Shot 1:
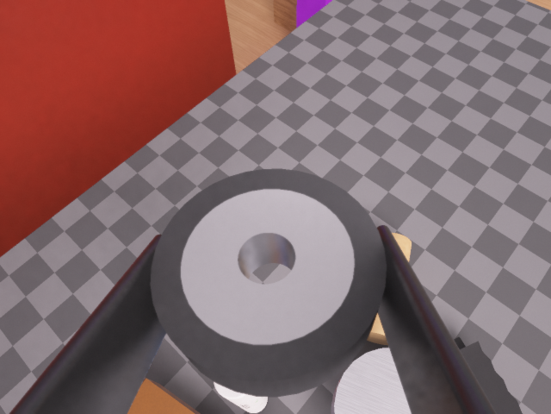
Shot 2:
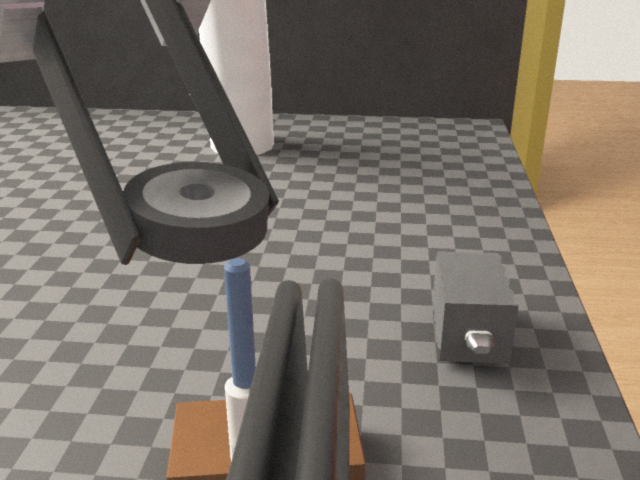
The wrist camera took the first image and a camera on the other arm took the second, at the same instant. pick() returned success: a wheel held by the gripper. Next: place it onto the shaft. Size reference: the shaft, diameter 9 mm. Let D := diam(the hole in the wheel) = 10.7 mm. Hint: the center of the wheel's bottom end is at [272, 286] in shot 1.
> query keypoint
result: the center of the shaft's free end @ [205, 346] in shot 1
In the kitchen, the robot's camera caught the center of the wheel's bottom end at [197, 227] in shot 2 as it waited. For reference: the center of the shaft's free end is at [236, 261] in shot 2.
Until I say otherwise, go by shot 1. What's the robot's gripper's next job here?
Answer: Swing the wheel's tail end 2° to the right and 6° toward the bottom of the picture, pivoting on its leading end. Shift the wheel 17.3 mm to the left and 7.9 mm toward the bottom of the picture. Then slide it straight on.
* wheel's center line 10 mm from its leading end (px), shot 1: [267, 263]
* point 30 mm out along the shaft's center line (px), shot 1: [174, 313]
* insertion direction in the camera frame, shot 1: [0.04, 0.50, 0.87]
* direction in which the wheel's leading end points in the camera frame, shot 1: [0.08, 0.58, 0.81]
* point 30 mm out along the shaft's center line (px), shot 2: [231, 181]
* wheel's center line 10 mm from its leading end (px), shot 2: [197, 198]
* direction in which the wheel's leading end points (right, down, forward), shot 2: [-0.09, 0.86, 0.51]
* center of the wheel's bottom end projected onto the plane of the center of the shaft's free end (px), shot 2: [202, 287]
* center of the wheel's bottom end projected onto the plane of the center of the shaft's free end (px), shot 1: [276, 313]
